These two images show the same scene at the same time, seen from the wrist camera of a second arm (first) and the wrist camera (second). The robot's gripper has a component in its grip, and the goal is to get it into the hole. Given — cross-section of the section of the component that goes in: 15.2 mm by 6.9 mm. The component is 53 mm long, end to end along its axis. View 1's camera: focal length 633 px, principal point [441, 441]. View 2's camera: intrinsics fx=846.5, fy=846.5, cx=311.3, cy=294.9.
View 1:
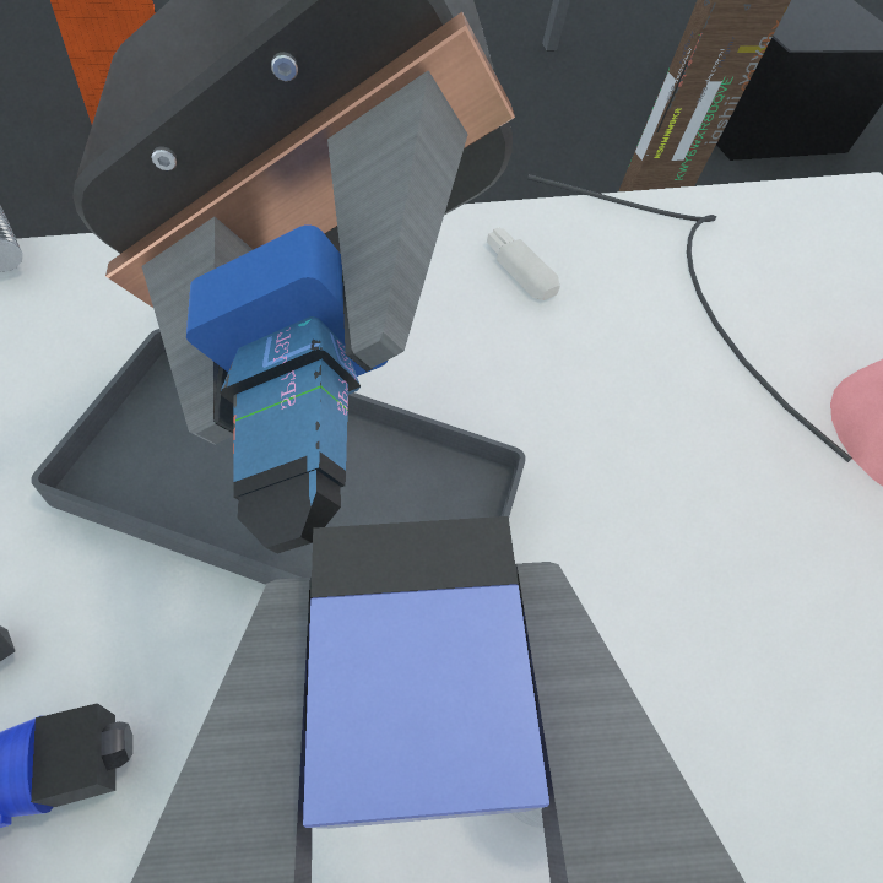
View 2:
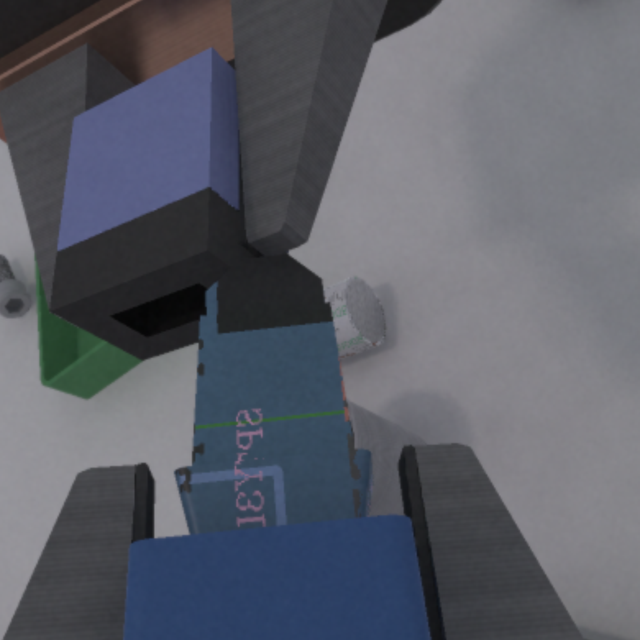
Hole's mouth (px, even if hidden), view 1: [413, 548]
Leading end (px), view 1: [288, 545]
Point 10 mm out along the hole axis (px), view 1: [410, 494]
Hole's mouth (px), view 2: [171, 311]
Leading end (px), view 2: [265, 262]
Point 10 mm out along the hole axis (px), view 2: [168, 372]
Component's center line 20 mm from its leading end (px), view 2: [273, 396]
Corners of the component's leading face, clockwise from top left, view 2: [239, 259], [288, 254], [290, 265], [243, 271]
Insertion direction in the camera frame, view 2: [-0.04, -0.87, 0.50]
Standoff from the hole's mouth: 0.3 mm
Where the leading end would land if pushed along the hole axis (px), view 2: [265, 260]
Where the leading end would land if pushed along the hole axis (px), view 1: [288, 547]
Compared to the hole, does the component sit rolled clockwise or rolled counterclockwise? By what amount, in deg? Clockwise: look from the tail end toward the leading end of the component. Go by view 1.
26 degrees clockwise
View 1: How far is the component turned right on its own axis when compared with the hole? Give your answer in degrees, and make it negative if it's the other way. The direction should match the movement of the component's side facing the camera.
-26
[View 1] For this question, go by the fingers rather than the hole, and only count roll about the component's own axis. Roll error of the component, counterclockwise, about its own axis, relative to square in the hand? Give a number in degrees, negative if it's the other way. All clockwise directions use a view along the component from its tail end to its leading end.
+6
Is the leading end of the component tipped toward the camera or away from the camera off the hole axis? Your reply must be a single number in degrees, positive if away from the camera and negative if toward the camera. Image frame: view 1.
0
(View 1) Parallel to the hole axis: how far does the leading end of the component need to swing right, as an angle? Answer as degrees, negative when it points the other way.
-2
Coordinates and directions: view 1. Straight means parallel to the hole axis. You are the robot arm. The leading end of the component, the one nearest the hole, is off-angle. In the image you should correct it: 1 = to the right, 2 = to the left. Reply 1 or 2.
2
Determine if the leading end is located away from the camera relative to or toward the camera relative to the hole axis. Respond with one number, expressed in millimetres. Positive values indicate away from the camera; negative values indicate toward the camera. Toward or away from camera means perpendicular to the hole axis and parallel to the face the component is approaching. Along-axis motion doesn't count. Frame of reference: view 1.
-1.9
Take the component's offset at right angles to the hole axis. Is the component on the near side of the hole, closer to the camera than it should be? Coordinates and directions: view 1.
Yes
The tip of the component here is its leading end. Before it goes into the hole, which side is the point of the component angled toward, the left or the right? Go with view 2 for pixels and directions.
It's angled toward the left.
